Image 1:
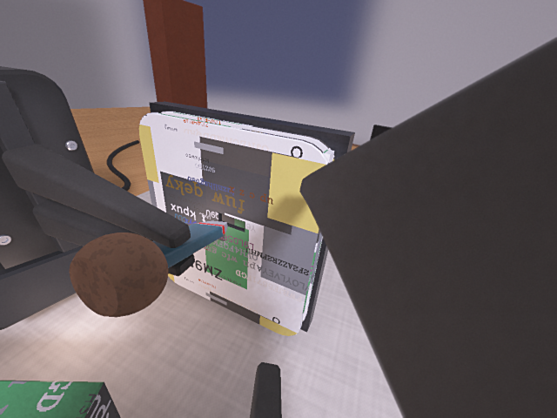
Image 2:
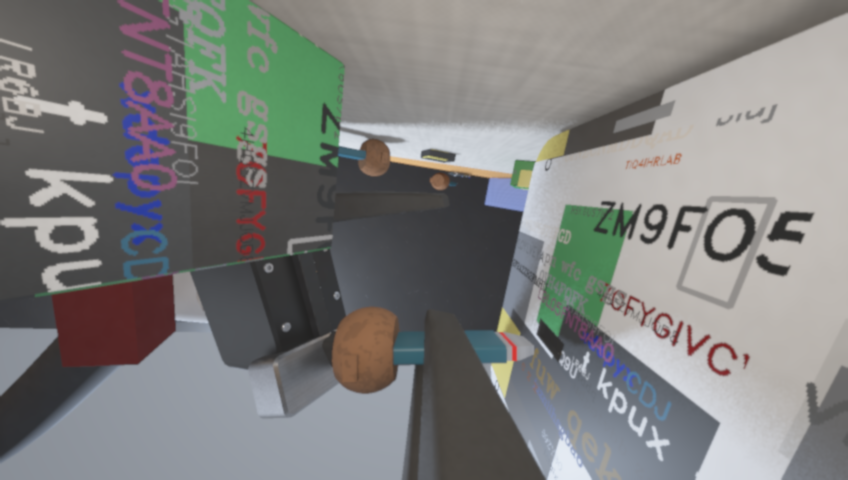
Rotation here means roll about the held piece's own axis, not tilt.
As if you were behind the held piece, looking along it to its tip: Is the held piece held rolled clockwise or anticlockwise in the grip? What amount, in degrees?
anticlockwise, 12°
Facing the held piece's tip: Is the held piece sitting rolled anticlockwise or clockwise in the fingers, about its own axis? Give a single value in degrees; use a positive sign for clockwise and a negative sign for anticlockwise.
12
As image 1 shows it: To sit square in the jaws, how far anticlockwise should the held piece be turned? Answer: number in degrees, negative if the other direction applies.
-12
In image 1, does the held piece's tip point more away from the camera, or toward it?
away
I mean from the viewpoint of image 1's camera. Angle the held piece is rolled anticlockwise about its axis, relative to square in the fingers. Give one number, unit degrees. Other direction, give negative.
12
